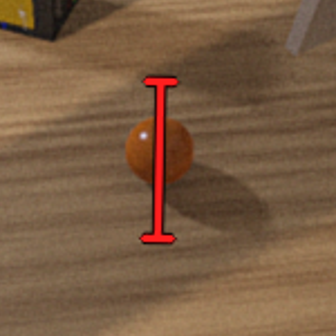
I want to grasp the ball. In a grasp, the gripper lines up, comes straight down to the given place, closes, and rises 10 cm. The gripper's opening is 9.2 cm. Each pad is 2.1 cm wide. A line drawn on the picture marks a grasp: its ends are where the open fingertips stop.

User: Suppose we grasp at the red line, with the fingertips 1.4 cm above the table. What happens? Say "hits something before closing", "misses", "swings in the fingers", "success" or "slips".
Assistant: success
